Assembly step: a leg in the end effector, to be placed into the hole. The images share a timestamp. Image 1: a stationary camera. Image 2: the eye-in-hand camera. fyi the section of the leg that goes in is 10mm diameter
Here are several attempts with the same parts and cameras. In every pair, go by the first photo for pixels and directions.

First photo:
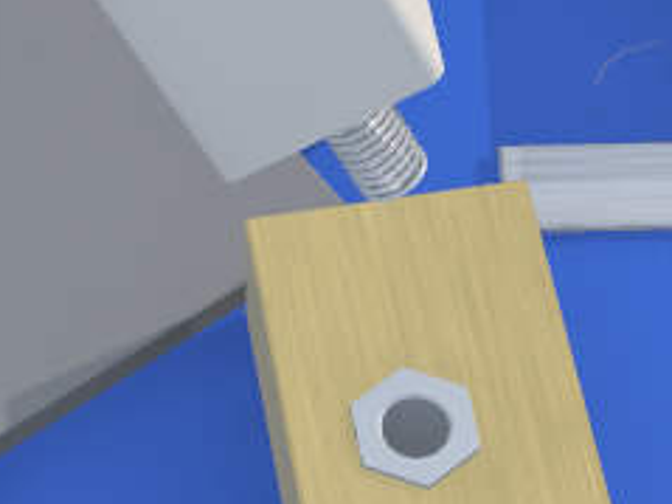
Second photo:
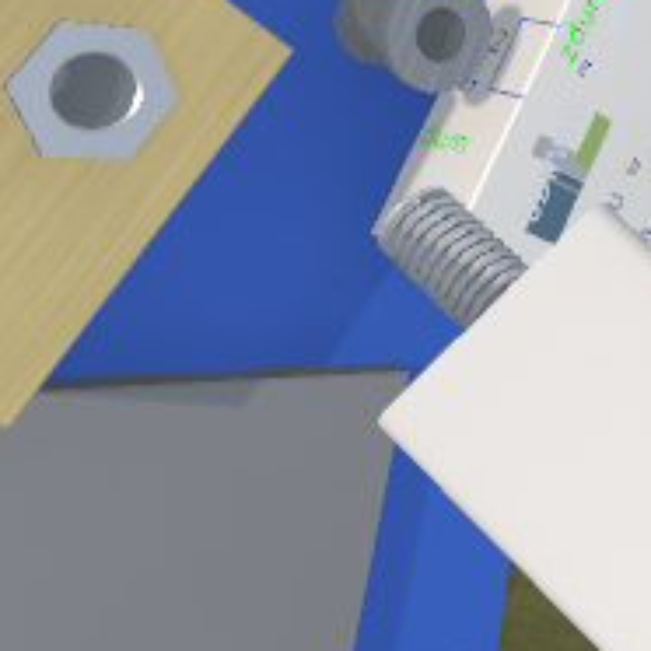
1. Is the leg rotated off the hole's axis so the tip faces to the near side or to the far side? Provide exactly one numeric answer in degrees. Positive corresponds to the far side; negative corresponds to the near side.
-11
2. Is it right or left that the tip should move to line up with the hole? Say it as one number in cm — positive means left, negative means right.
-0.64
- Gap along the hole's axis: 6.68 cm

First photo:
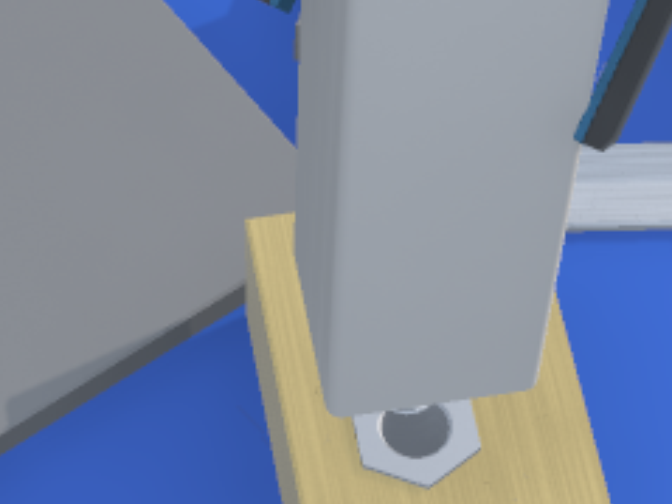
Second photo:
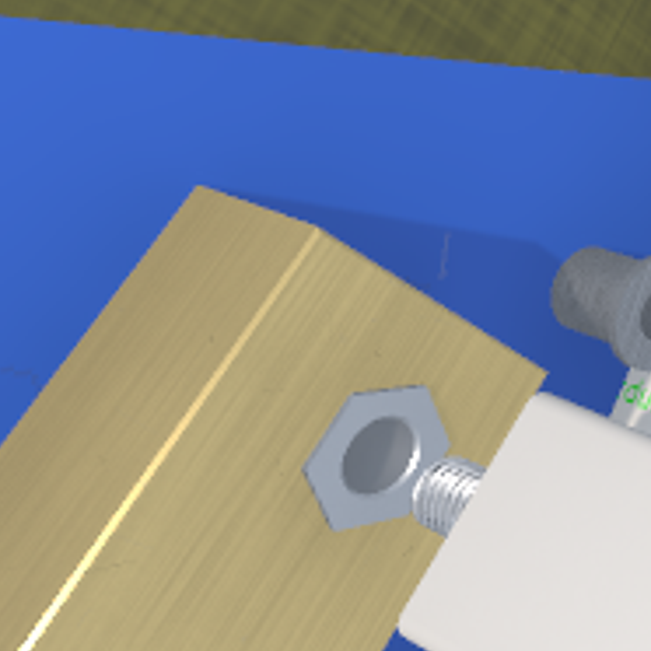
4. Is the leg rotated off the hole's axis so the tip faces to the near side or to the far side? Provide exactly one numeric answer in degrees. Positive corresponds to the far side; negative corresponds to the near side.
0
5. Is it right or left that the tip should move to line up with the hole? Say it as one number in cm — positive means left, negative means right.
-0.20
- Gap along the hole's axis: 1.16 cm

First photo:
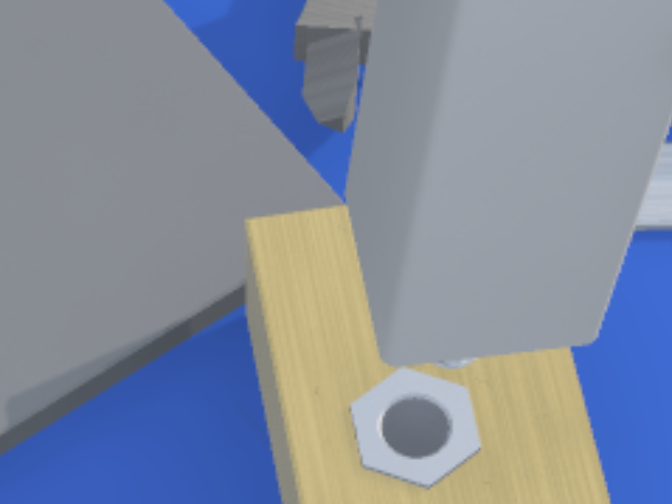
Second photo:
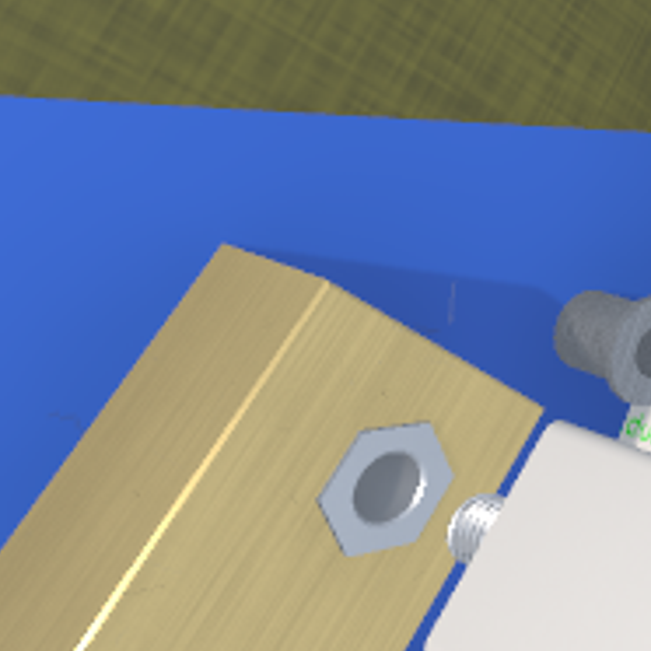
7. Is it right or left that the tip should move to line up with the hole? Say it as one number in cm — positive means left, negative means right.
0.36
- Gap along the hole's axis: 2.54 cm

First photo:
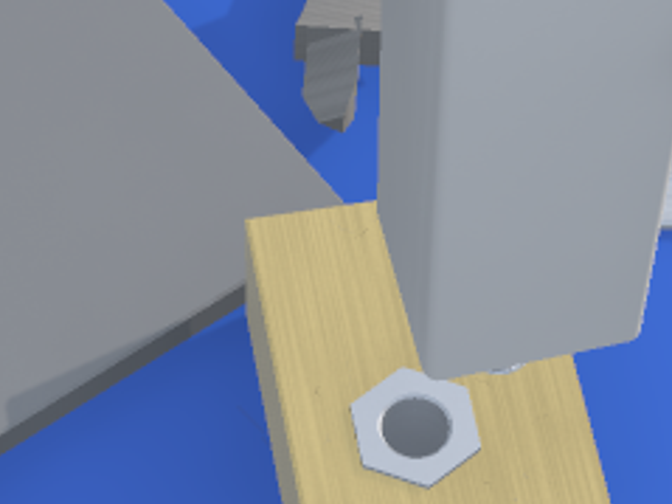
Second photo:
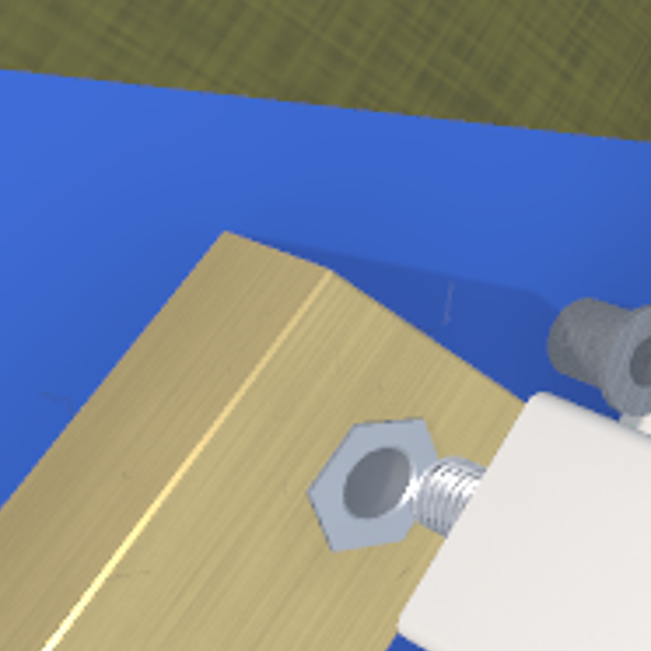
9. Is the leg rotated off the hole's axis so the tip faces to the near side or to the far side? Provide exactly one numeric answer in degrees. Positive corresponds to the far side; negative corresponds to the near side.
1
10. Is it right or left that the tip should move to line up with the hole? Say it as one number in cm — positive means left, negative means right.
1.08
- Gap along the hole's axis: 2.50 cm

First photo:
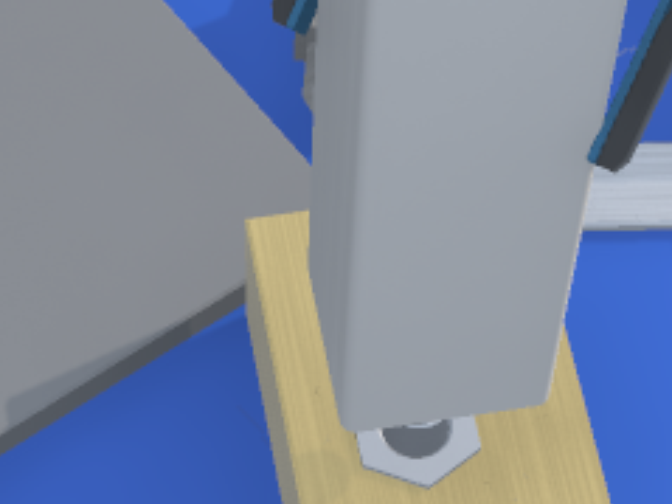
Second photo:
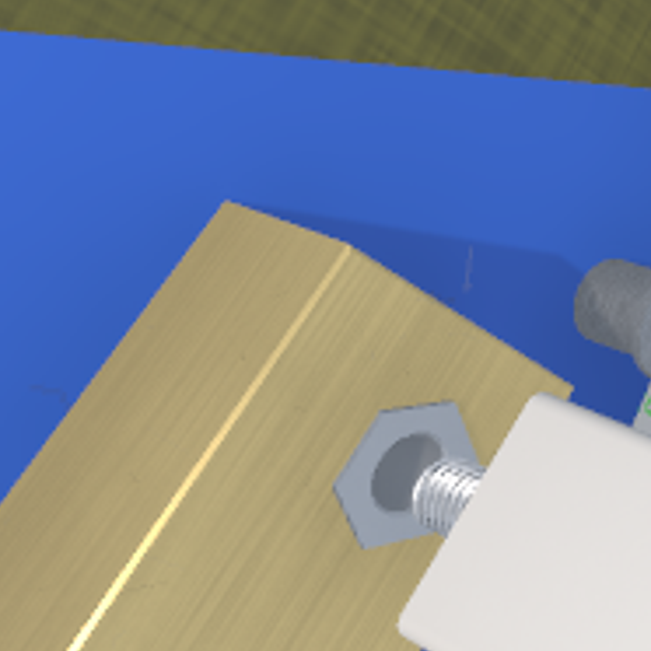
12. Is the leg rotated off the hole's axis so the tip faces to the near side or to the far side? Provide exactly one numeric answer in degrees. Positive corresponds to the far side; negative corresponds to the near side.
0
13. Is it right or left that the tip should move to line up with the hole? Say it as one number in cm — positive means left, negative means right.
0.01
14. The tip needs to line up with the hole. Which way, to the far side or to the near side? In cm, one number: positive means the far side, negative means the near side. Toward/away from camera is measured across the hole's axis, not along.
-0.01
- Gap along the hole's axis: 0.72 cm

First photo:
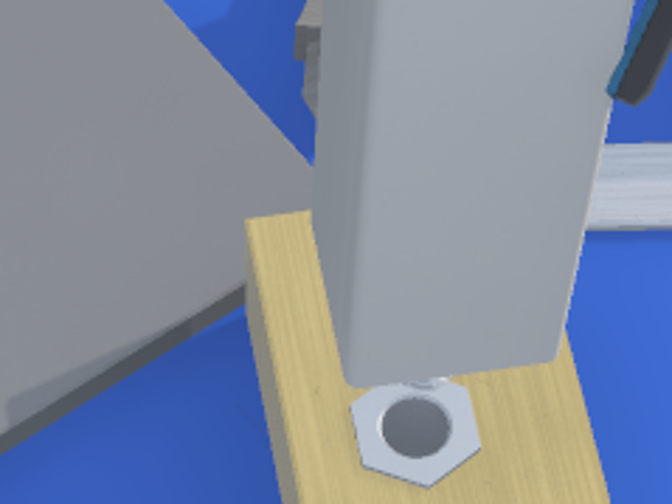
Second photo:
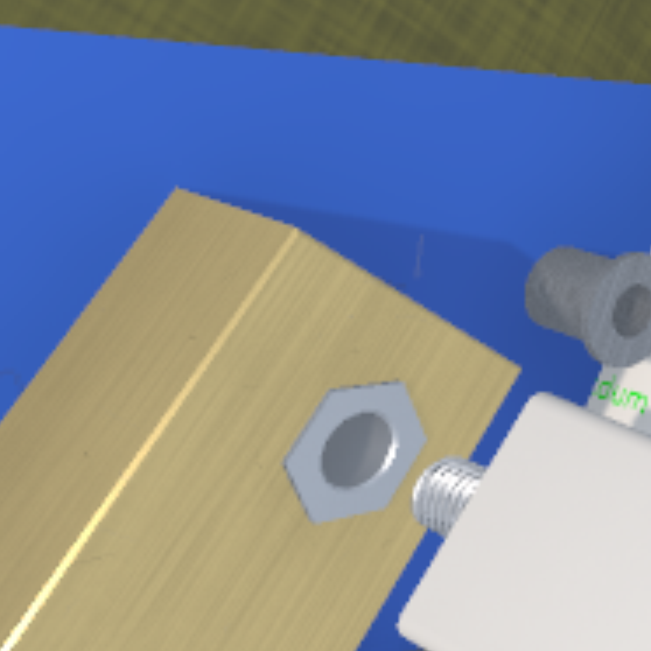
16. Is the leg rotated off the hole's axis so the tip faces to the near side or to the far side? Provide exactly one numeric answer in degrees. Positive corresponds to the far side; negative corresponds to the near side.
-1
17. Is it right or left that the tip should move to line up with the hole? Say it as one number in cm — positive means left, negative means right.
0.01
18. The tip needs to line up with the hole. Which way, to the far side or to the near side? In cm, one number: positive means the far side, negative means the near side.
-0.01
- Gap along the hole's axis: 1.86 cm
